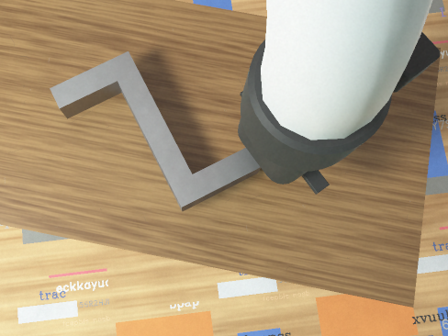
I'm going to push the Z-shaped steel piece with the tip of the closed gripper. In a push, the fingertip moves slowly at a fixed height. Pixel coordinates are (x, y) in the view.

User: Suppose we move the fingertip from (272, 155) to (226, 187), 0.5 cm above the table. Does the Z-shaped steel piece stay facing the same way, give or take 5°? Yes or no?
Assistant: No
